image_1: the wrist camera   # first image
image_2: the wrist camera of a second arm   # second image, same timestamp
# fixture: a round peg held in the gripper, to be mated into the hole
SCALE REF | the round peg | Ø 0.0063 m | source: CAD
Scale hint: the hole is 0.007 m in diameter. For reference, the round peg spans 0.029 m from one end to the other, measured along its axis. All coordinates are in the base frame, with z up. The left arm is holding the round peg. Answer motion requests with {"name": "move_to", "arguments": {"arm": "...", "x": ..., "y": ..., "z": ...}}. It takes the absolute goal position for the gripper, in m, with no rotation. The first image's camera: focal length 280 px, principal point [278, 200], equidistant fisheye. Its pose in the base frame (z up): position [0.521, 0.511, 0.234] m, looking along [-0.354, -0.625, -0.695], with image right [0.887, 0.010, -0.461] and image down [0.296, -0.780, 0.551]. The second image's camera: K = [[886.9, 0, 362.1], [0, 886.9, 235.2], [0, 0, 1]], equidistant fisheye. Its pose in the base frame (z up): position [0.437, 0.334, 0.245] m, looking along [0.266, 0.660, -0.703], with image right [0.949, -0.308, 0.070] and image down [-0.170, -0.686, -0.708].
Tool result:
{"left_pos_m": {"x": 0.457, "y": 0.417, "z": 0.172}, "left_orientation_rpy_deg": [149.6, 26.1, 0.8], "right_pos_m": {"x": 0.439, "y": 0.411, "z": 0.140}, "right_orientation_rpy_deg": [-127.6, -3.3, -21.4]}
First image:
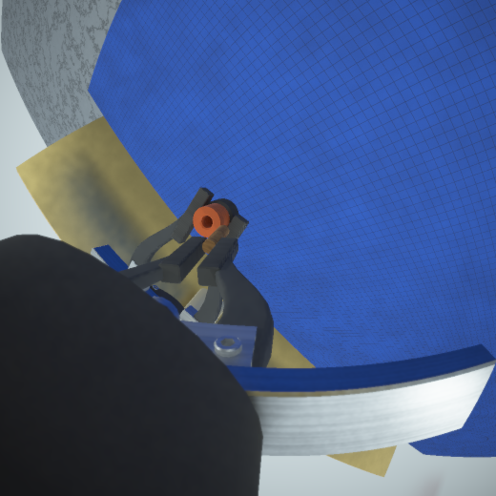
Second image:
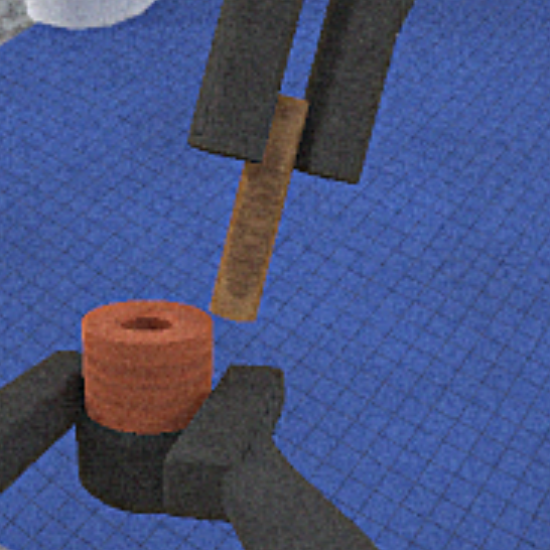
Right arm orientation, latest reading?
[-127.6, -3.3, -21.4]
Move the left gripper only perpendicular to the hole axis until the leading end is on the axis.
{"name": "move_to", "arguments": {"arm": "left", "x": 0.446, "y": 0.419, "z": 0.173}}
